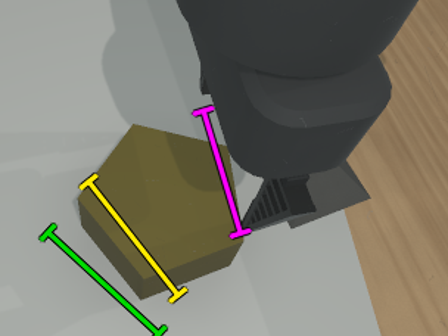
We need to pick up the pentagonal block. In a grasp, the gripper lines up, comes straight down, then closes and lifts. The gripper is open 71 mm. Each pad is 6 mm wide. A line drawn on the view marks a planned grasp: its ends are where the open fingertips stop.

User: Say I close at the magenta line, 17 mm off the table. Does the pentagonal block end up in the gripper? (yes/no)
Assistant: no
